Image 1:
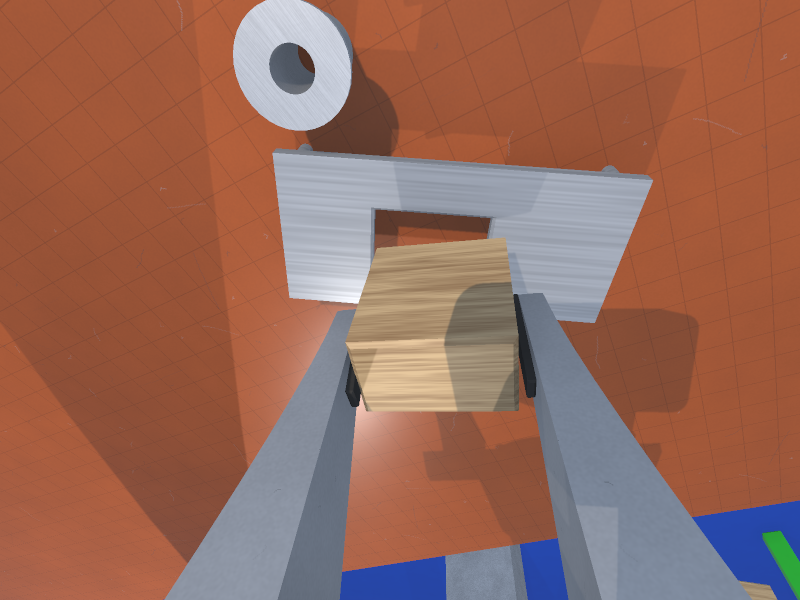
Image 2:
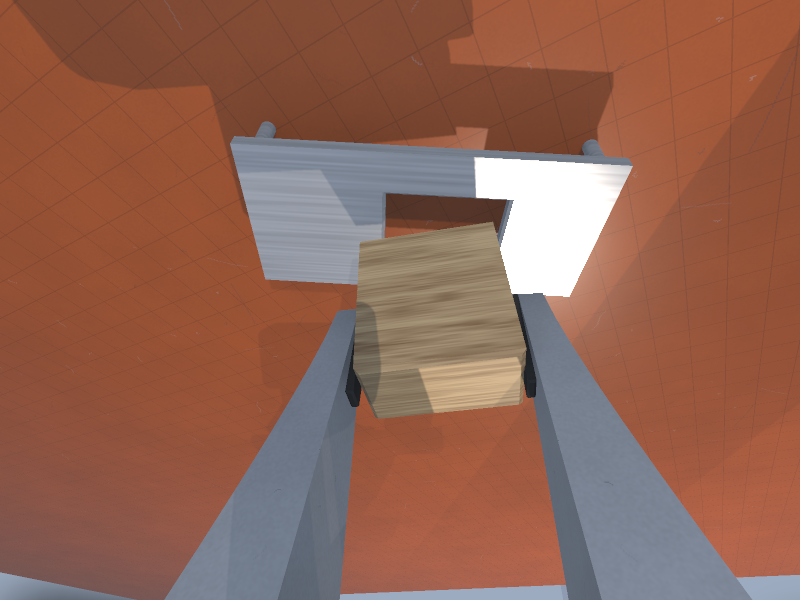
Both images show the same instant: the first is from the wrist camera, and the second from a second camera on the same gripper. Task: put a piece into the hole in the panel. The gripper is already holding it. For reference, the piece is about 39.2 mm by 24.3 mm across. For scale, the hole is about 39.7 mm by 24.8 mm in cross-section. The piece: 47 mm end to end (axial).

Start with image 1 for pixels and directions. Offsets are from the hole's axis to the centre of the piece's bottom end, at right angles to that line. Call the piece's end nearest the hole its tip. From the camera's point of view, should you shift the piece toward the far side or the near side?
The near side

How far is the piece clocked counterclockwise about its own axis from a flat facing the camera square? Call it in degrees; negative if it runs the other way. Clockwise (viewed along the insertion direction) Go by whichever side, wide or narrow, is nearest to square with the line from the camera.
10

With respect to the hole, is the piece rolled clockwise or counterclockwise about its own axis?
Counterclockwise

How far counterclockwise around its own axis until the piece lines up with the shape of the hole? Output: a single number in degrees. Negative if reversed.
-12

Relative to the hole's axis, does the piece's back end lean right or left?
Left

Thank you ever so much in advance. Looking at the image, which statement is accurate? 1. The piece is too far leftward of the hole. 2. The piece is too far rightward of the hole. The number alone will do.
2

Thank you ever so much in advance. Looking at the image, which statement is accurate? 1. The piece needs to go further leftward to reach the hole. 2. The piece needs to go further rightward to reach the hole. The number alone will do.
1
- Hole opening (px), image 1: [429, 247]
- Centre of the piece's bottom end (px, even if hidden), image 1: [443, 274]
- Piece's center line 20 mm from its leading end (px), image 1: [440, 312]
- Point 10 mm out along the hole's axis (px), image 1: [429, 262]
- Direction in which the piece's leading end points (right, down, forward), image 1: [0.14, -0.59, 0.79]
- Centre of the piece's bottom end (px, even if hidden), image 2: [429, 259]
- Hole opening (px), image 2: [443, 229]
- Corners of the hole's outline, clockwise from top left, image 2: [385, 195], [510, 202], [494, 259], [384, 253]
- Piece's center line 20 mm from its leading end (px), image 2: [434, 307]
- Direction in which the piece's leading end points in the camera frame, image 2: [-0.02, -0.75, 0.67]
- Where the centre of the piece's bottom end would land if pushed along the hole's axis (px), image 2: [429, 227]
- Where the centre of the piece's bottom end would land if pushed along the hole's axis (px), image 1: [442, 249]
